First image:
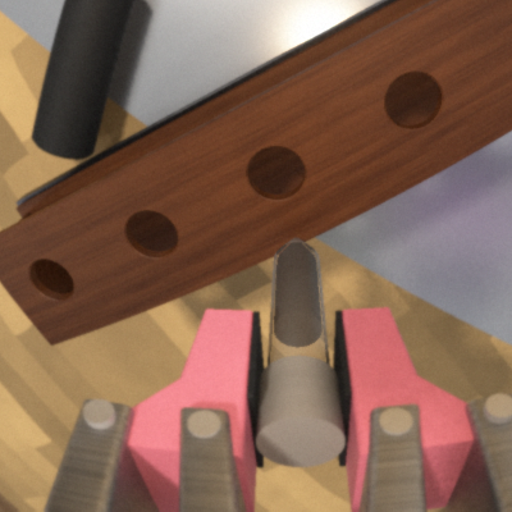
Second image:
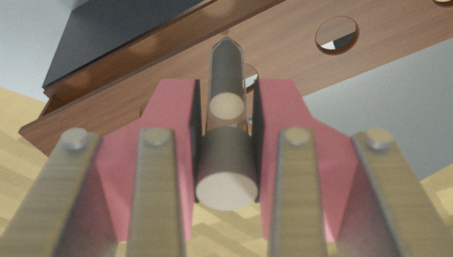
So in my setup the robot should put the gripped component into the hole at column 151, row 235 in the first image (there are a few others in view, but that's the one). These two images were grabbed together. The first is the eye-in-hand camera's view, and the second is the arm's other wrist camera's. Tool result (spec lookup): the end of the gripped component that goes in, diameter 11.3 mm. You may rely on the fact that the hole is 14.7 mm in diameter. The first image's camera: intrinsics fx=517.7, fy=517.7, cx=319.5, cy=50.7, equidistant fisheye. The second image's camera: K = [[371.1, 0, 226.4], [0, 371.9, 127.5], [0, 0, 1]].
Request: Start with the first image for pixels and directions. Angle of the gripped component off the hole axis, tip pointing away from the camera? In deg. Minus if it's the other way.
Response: 0
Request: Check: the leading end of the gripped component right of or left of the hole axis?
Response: Right
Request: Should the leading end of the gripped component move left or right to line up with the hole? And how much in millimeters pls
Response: 38 mm left
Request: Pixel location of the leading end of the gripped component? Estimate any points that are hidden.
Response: (296, 242)
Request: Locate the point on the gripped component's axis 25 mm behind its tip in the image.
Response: (297, 296)
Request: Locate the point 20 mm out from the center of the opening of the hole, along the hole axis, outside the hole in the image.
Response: (132, 274)
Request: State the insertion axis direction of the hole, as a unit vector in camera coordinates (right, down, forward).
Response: [-0.06, -0.15, 0.99]
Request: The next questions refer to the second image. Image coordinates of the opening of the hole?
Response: (337, 36)
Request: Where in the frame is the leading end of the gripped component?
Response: (226, 39)
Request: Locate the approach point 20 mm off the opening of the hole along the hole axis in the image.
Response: (350, 67)
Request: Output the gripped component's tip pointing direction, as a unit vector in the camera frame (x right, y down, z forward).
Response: [0.00, -0.68, 0.74]
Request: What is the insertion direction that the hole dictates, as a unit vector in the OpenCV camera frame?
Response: [0.01, -0.67, 0.74]
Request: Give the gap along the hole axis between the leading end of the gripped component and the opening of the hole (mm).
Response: 2
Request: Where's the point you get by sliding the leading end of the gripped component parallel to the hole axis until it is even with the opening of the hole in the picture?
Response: (226, 36)
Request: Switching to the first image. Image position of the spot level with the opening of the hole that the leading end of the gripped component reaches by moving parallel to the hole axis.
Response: (296, 237)
